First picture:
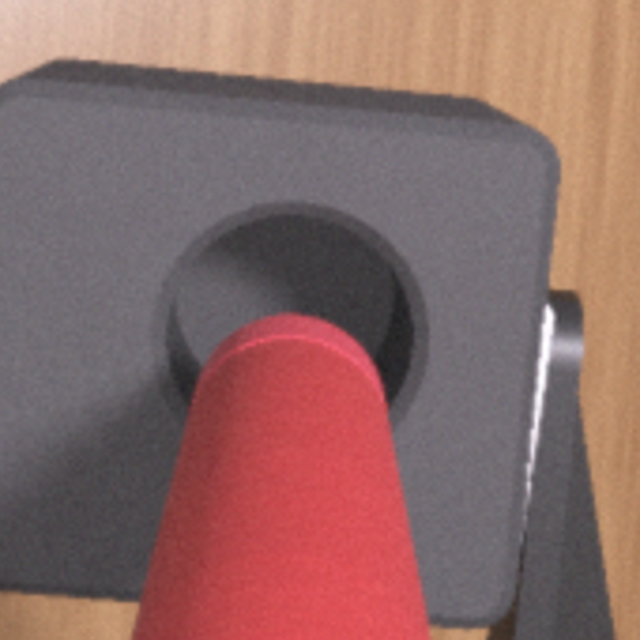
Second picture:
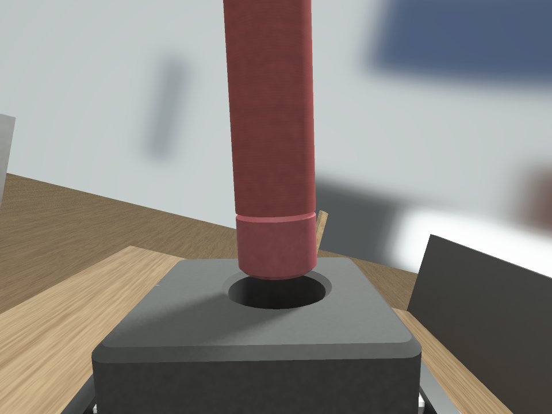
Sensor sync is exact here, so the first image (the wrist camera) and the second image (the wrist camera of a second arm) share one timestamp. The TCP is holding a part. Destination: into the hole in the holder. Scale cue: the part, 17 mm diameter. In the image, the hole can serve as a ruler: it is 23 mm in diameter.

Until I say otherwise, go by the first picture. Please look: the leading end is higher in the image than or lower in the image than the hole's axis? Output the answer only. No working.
Lower
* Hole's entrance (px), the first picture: (290, 340)
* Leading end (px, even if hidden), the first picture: (289, 406)
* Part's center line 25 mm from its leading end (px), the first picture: (286, 475)
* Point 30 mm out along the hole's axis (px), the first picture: (299, 410)
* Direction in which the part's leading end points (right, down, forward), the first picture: [-0.02, -0.08, 1.00]
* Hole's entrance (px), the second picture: (276, 283)
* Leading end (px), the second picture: (277, 267)
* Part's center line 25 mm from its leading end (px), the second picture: (273, 151)
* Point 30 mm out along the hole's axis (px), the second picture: (275, 155)
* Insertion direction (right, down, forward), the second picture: [0.01, 0.99, 0.14]
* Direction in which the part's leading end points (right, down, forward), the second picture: [0.04, 0.99, 0.14]
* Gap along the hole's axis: 5.8 mm
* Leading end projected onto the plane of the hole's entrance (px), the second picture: (278, 292)
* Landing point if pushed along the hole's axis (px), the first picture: (287, 393)
